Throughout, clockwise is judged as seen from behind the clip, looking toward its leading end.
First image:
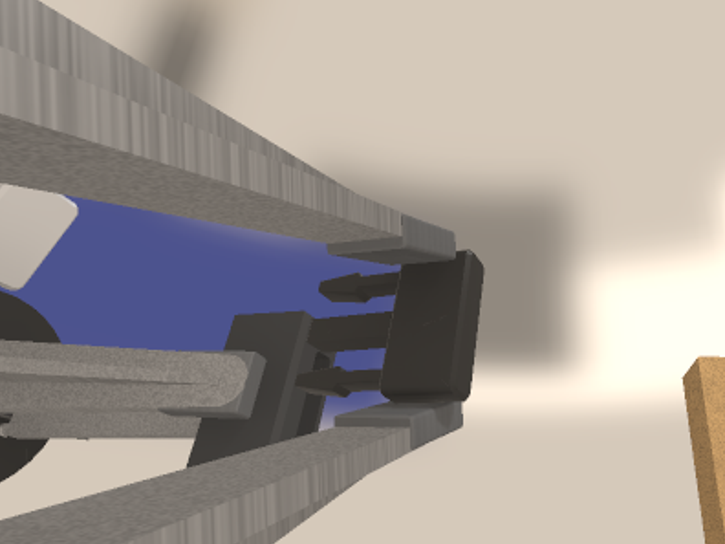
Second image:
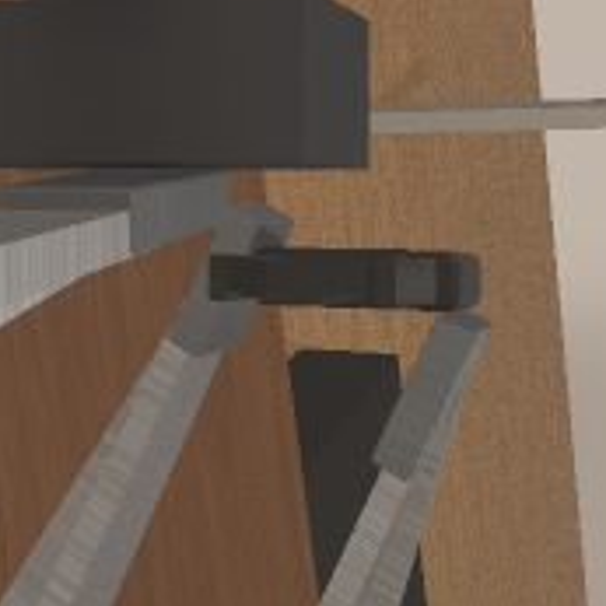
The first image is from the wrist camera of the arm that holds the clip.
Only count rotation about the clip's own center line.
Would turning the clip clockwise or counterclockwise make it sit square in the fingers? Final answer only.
counterclockwise
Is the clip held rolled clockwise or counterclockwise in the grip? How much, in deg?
clockwise, 25°
